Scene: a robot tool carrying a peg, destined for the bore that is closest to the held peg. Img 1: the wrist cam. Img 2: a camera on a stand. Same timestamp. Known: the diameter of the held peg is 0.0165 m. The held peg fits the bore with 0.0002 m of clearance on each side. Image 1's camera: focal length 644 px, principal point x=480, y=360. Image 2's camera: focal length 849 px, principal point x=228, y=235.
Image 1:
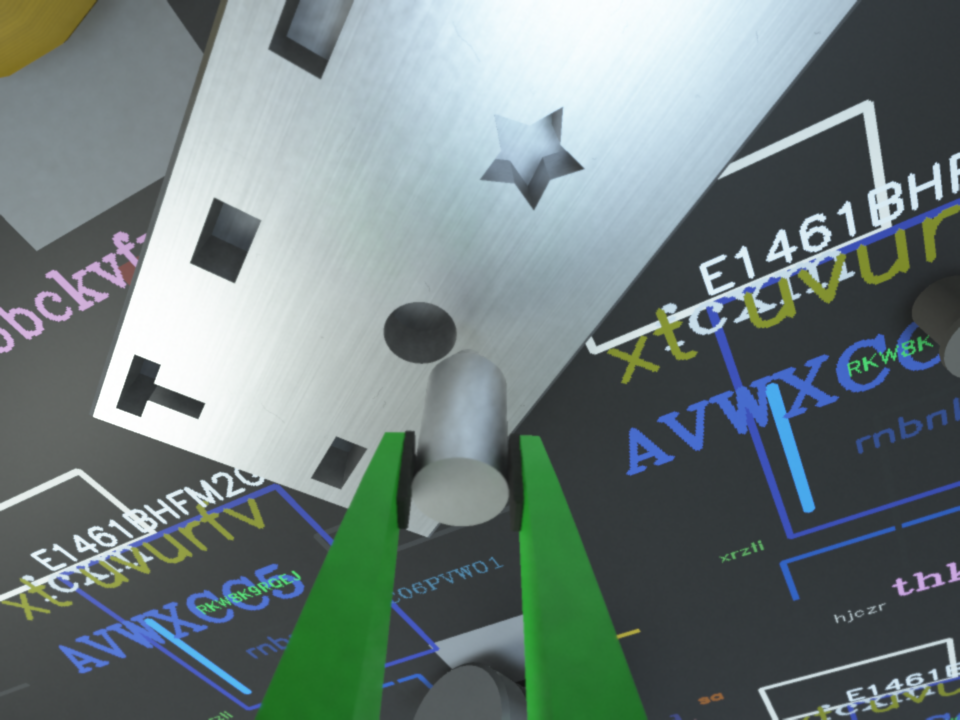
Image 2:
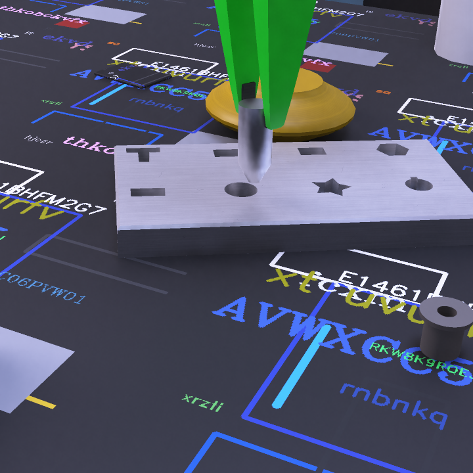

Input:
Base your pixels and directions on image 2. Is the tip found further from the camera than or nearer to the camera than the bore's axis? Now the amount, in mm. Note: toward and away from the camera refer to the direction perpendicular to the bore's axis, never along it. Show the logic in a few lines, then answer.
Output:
Image 2: tip at x=254, y=180, bore at x=240, y=189
Image 1: tip at x=468, y=360, bore at x=420, y=333
Let g be the gap along the axis, d the offset away from image 2's camera, and s the offset to the right in image 2
s ≈ 6.4 mm
In image 2 it looks 4.5 mm out along the axis: 0.9 g + 0.44 d = 4.5
In image 1 it looks 11.1 mm across the axis (right is positive): -0.84 d + 0.54 s = 11.1
Solving: g = 9.4 mm, d = -9.1 mm
Final answer: 9.1 mm nearer

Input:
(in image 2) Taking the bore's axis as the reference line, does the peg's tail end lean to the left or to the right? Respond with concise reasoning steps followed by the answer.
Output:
Tip at x=254, y=180
30 mm back along its center line: x=255, y=123
If it were straight, that would be at x=257, y=123
The difference has a component of 1.9 px to the left
At about 2.1 px/mm, that's 1.9 / 2.1 = 0.9 mm
Its tail end leans asin(0.9 / 30) = 2° that way, so its tip points to the right
Final answer: Left

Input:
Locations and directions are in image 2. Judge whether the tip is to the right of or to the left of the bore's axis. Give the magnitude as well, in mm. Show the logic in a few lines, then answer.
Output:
Tip at x=254, y=180, bore at x=240, y=189
Gap along the axis ≈ 9.5 mm
Pushed straight in, it lands at x=253, y=198
Its miss has a component of 12.8 px to the right
Scale that way ≈ 1.99 px/mm
Offset = 12.8 / 1.99 = 6.4 mm
Final answer: 6.4 mm right

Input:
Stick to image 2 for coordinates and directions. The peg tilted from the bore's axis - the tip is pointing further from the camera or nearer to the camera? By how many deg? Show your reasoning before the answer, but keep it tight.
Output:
Tip at x=254, y=180
30 mm back along its center line: x=255, y=123
If it were straight, that would be at x=257, y=123
The difference has a component of 0.9 px further from the camera
At about 0.78 px/mm, that's 0.9 / 0.78 = 1.2 mm
Its tail end leans asin(1.2 / 30) = 2° that way, so its tip points nearer to the camera
Final answer: 2° nearer

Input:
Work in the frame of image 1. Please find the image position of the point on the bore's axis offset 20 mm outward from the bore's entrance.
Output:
x=415, y=385

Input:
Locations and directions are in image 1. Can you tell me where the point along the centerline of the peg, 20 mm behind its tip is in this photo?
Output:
x=464, y=418

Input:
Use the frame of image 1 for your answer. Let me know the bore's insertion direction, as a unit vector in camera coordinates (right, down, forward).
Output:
[-0.02, -0.57, 0.82]

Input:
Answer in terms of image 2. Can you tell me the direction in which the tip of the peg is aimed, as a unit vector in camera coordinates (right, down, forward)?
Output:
[-0.01, 0.89, 0.46]

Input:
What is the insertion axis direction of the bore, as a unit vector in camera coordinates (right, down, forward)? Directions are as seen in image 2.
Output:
[-0.04, 0.87, 0.49]

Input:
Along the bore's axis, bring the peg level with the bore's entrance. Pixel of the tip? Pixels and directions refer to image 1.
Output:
x=468, y=336
